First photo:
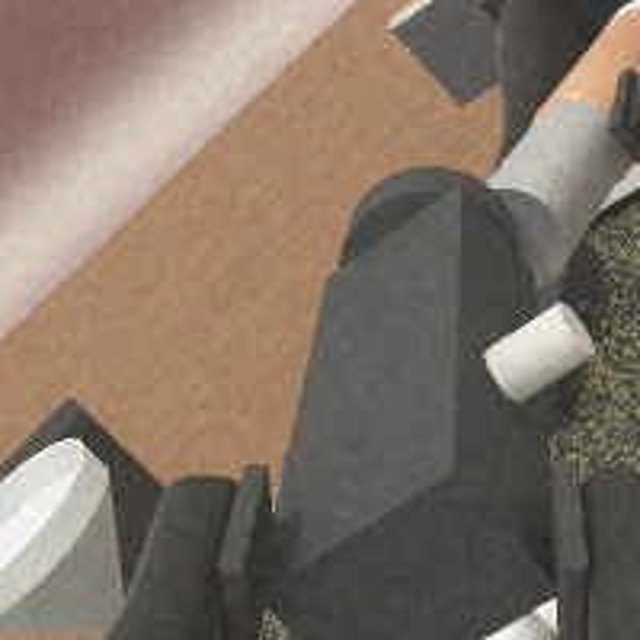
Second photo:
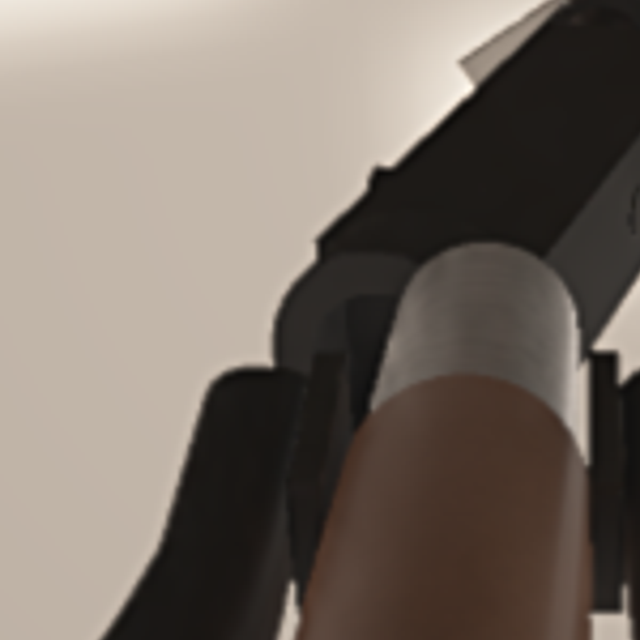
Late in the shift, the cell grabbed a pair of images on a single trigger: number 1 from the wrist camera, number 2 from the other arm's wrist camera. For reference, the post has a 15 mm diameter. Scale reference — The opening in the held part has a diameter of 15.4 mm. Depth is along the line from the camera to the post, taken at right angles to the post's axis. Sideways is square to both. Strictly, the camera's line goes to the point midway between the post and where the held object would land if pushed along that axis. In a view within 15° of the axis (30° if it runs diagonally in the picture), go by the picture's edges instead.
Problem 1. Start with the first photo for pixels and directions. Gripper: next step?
Swing the held part's tail end 14° left and 15° farther from the camera, pivoting on its leading end. Shift the held part 8.0 mm right and 6.0 mm closer to the camera. Then push it straight on.
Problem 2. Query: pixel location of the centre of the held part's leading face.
(432, 247)
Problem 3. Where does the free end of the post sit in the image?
(513, 239)
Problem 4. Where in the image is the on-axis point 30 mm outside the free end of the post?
(429, 358)
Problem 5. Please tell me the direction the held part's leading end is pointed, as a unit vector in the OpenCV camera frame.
[0.03, -0.40, 0.92]
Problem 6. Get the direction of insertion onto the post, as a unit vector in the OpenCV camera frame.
[0.37, -0.44, 0.82]
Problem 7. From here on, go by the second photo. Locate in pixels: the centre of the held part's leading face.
(391, 374)
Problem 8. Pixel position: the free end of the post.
(486, 329)
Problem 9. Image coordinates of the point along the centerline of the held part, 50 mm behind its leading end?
(574, 156)
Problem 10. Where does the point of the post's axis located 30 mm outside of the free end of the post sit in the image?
(500, 228)
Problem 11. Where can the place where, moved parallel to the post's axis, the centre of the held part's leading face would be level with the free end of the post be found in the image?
(387, 391)
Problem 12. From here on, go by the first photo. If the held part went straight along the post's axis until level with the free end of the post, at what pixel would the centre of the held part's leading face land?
(443, 233)
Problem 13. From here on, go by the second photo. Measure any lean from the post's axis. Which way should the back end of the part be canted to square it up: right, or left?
It should be canted left.
